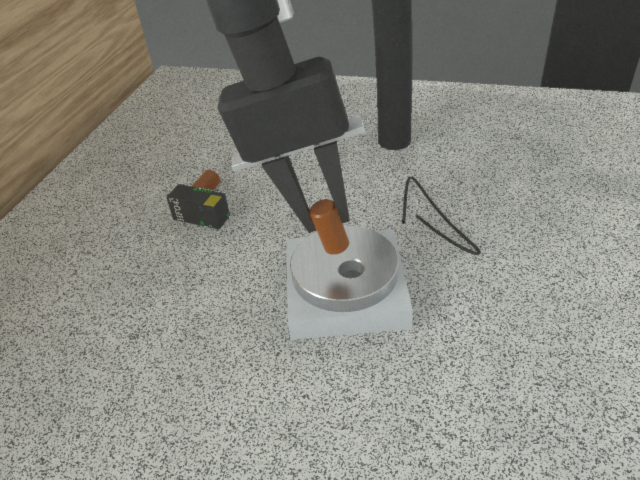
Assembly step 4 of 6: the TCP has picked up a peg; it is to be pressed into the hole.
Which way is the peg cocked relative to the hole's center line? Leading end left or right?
right

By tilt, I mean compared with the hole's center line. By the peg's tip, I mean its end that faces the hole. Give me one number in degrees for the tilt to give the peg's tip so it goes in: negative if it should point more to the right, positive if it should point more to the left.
+13°

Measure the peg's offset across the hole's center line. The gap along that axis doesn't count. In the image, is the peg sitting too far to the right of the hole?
No

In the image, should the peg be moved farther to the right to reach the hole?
Yes
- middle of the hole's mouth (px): [351, 268]
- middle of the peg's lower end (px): [337, 246]
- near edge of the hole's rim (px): [351, 277]
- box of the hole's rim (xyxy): [338, 259, 363, 277]
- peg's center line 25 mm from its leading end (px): [330, 228]
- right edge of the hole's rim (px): [363, 267]
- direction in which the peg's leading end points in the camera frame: [0.29, 0.70, 0.65]
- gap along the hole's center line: 30 mm
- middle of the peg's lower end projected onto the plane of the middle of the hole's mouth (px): [338, 268]
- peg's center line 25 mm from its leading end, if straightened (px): [335, 227]
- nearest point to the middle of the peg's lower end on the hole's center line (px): [349, 245]
